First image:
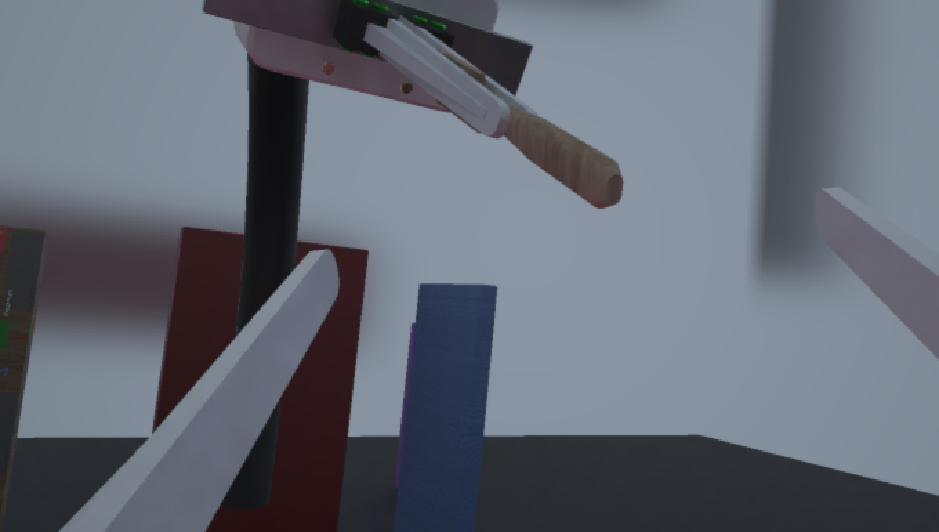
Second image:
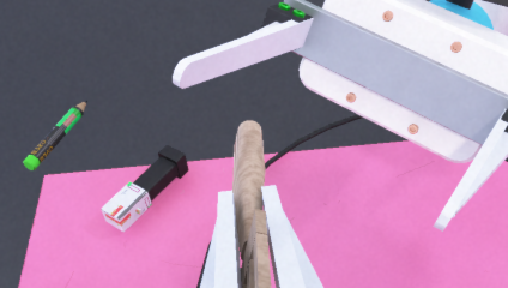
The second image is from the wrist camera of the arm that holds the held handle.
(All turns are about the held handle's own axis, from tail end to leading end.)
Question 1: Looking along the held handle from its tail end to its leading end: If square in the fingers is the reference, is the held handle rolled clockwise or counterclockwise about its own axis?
clockwise
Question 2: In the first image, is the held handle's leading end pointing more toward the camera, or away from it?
toward
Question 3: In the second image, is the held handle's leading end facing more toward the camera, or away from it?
away
